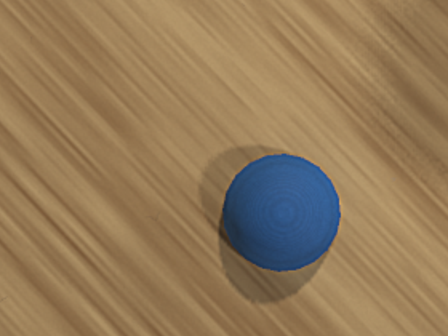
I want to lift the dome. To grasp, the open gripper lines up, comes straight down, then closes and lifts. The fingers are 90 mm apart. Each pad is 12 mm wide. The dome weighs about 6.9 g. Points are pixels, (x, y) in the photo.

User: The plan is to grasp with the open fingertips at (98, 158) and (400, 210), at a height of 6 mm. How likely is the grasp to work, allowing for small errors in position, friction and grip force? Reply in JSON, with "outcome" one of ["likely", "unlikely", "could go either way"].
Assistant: {"outcome": "could go either way"}
